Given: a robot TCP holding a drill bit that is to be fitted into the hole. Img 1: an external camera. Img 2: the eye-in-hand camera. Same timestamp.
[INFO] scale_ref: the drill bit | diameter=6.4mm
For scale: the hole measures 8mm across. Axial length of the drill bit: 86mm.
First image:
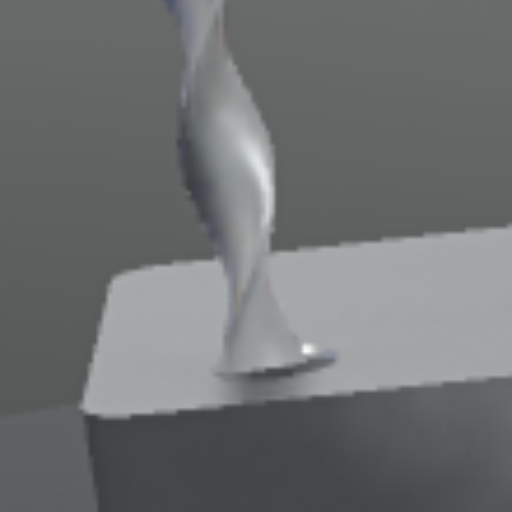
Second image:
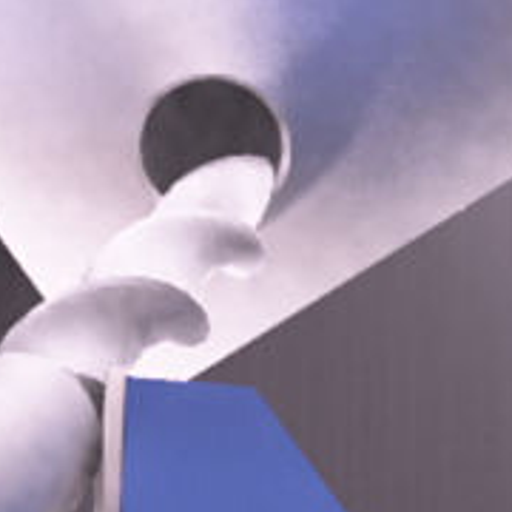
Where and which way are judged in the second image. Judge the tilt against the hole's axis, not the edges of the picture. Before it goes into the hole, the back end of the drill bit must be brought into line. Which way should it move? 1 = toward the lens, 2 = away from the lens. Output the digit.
2

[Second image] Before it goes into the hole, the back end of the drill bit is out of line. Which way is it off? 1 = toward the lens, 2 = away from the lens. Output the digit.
1

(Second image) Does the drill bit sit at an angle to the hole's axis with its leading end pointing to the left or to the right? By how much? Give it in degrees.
9 degrees right

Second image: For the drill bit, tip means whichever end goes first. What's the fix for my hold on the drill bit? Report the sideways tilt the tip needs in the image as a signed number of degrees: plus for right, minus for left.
-9°

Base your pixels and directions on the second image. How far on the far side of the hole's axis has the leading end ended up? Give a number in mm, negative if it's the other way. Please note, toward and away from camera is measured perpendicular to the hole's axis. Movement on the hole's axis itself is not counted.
3.0

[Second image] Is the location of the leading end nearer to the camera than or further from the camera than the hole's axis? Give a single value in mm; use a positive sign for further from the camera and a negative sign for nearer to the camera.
3.0
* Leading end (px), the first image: (264, 368)
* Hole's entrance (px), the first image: (274, 363)
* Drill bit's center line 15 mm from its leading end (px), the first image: (223, 146)
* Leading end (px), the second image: (237, 206)
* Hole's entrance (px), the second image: (210, 149)
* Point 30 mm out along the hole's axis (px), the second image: (190, 362)
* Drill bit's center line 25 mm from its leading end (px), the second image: (145, 303)
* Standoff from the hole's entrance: 0.5 mm
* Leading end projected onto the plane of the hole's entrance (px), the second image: (237, 203)
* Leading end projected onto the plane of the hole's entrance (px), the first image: (266, 375)
